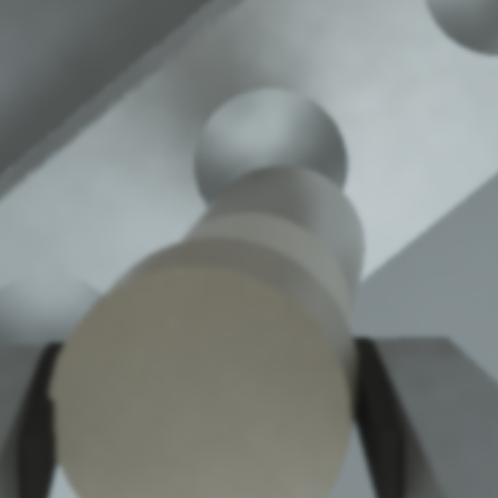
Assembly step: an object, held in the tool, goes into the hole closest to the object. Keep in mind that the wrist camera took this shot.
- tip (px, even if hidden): [283, 245]
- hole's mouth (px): [271, 165]
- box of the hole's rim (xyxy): [193, 88, 348, 241]
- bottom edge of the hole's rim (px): [270, 241]
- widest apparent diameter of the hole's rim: 155 px
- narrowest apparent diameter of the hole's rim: 151 px
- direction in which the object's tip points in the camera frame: [0.13, -0.13, 0.98]
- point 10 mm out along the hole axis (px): [273, 177]

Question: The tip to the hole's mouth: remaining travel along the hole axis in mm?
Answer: Hard to tell from nearly end-on: about 21 to 49 mm. A look from the side would settle it.
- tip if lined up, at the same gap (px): [282, 215]
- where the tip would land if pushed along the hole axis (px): [271, 191]

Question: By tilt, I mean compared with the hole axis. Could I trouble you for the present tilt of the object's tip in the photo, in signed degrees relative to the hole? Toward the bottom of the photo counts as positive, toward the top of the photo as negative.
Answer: +2°

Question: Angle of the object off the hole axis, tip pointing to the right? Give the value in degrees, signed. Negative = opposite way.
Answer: 7

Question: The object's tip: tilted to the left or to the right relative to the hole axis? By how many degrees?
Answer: right, 7 deg

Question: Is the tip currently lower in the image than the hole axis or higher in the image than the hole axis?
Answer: lower
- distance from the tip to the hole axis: 4 mm
